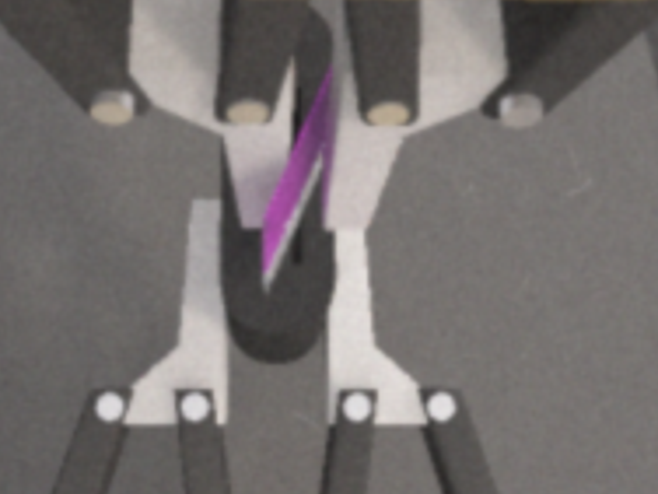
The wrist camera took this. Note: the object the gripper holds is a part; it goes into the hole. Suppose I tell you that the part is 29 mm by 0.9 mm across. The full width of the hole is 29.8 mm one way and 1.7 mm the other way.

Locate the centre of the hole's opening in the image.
(296, 173)

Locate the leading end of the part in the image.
(300, 209)

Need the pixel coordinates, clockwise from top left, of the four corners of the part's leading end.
(331, 131), (336, 133), (267, 290), (262, 288)

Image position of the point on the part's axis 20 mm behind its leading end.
(305, 163)

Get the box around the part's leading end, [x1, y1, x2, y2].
[262, 131, 336, 290]

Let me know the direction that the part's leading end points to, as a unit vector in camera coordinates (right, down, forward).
[-0.03, 0.29, 0.96]

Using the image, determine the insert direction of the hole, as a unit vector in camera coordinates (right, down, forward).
[-0.03, 0.22, 0.98]

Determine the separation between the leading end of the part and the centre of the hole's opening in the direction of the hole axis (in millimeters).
4 mm

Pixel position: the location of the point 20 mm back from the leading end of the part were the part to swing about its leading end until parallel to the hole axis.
(304, 173)

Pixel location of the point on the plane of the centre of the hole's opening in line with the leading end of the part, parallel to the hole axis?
(299, 214)

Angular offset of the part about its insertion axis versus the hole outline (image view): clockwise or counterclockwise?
clockwise

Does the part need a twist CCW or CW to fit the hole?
It needs a 22.8° twist CCW.

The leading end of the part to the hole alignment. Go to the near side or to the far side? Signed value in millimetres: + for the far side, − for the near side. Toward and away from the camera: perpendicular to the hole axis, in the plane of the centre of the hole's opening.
+7

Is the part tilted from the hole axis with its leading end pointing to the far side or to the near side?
Near side

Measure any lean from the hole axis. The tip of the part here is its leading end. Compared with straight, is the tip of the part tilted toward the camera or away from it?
The tip is tilted 4.3° toward the camera.

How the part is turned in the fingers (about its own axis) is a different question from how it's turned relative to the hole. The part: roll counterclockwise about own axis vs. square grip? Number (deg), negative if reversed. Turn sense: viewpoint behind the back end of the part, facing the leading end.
-22.8
